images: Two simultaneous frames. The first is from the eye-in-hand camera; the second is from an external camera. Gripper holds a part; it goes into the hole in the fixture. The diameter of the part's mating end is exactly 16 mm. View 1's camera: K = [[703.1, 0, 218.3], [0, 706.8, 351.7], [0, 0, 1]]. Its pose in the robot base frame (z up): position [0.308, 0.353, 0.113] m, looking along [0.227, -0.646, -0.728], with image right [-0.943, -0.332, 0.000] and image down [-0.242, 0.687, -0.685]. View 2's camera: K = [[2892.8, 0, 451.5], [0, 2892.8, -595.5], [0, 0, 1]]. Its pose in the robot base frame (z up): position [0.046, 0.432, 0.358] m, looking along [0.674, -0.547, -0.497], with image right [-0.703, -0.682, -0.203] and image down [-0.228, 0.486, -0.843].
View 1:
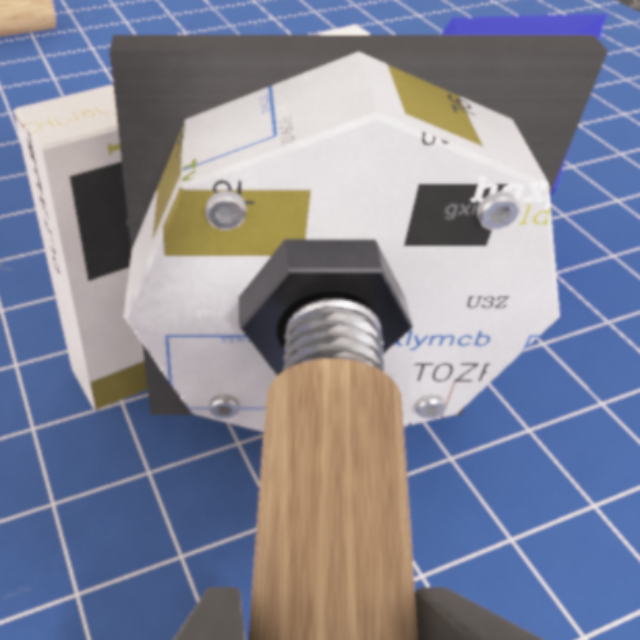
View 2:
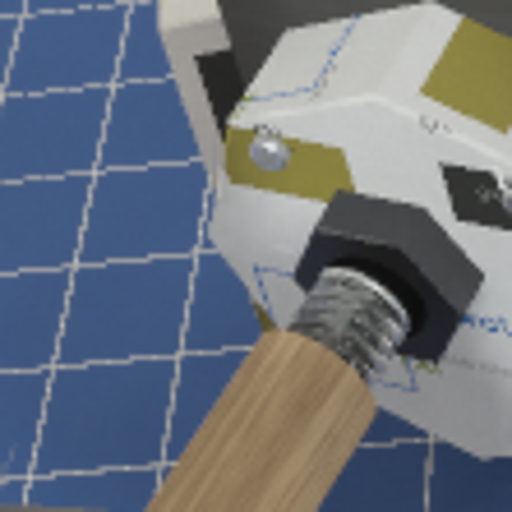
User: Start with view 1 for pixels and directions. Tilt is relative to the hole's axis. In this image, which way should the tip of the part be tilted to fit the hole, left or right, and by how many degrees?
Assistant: Left, 6.8 degrees
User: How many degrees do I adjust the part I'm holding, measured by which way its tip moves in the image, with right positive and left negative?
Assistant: -6.8°
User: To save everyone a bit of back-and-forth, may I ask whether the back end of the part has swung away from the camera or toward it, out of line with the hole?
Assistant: Away
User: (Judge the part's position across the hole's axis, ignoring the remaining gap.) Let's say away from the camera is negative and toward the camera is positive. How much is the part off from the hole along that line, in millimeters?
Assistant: +2.6 mm
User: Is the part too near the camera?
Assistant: Yes
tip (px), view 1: [333, 330]
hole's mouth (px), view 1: [326, 329]
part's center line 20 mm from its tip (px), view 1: [333, 431]
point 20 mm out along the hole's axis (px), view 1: [340, 422]
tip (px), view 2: [366, 300]
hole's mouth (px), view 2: [375, 297]
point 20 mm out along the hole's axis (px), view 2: [317, 401]
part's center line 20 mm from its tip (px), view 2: [296, 408]
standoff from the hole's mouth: 3.0 mm
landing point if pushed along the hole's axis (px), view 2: [374, 285]
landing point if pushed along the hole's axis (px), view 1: [331, 317]
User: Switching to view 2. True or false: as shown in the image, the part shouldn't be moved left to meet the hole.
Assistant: True
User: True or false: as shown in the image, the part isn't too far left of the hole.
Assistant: False
